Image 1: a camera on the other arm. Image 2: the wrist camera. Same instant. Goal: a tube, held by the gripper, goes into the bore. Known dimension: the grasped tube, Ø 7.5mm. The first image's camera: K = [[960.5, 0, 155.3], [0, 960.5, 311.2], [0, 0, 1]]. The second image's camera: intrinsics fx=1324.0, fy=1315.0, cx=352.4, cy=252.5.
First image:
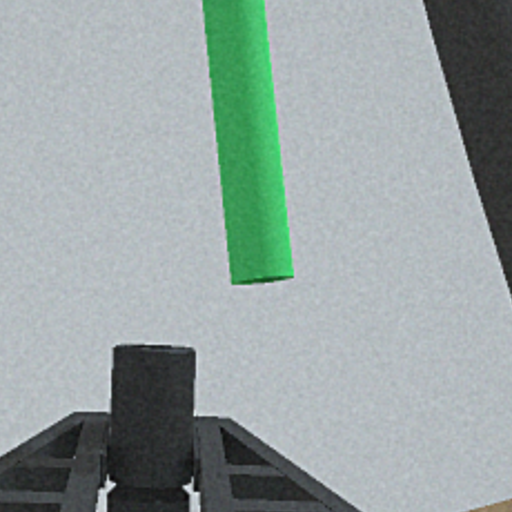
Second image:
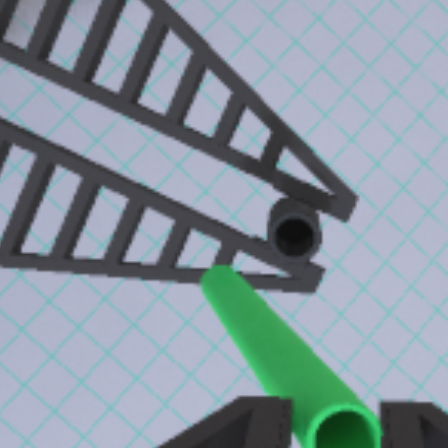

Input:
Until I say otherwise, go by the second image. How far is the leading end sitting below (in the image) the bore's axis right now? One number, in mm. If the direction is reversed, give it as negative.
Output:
7.3
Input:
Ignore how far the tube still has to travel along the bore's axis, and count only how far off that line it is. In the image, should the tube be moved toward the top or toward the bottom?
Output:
Top
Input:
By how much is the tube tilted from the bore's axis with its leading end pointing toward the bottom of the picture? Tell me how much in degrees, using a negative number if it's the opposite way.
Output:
5
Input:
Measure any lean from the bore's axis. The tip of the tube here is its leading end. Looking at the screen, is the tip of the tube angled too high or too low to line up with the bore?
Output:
Too low
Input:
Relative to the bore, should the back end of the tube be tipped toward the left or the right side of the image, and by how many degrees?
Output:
Toward the left side, 8 degrees
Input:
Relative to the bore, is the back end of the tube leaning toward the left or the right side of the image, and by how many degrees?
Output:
Toward the right side, 8 degrees
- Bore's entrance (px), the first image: (154, 346)
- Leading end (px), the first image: (262, 280)
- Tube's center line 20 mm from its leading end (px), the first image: (245, 115)
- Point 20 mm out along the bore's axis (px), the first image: (160, 190)
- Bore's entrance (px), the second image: (294, 237)
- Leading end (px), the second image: (220, 284)
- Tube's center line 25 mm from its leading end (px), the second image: (234, 301)
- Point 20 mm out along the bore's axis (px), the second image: (295, 256)
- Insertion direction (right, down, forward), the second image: [-0.05, -0.18, 0.98]
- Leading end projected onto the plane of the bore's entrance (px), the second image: (222, 275)
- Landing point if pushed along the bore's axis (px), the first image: (259, 354)
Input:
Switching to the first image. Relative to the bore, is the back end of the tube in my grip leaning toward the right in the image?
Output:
No
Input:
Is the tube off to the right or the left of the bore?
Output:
It's off to the right.
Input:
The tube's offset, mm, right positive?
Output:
12.9 mm
